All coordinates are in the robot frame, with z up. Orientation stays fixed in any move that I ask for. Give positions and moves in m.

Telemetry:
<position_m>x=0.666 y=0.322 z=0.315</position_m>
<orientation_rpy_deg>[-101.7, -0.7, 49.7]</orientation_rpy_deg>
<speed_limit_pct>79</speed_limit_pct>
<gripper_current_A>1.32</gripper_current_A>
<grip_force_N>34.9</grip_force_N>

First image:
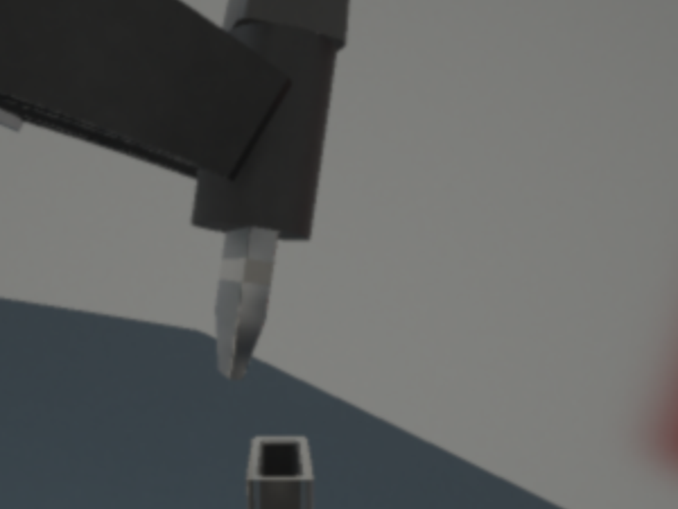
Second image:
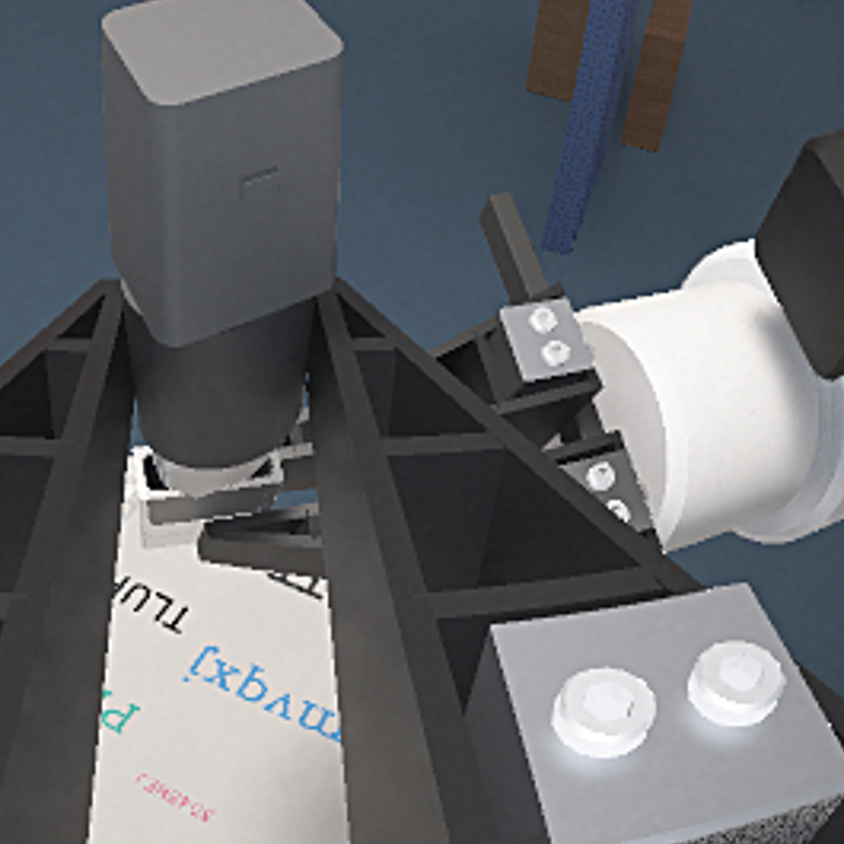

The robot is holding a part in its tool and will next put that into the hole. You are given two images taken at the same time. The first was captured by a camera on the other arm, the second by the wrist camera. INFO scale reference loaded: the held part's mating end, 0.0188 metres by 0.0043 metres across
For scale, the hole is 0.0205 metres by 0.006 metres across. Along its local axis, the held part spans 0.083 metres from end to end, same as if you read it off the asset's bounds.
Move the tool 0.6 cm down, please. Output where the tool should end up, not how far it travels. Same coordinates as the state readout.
x=0.666 y=0.322 z=0.309
